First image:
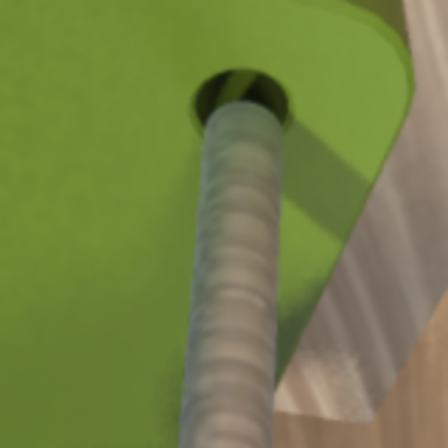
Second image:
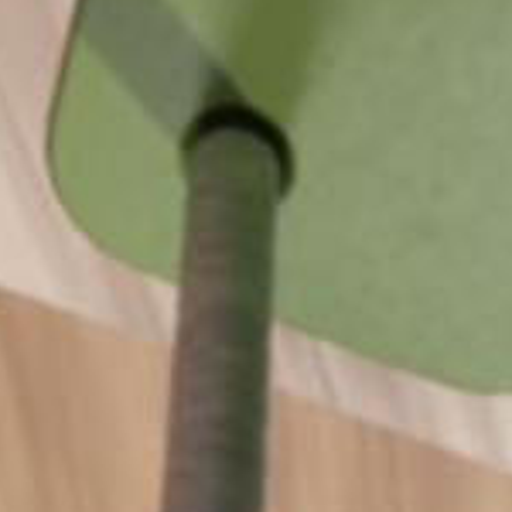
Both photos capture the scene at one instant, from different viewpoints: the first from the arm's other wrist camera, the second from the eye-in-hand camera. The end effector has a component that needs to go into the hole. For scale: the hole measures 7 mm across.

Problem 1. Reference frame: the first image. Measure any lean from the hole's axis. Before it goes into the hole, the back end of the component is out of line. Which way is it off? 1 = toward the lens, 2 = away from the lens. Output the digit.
1

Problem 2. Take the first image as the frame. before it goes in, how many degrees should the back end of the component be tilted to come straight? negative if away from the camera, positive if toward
-8°

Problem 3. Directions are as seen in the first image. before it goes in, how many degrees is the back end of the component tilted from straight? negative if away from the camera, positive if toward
+8°

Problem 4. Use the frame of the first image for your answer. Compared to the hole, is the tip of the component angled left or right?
Right.

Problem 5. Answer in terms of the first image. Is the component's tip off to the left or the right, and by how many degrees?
The right, 5°
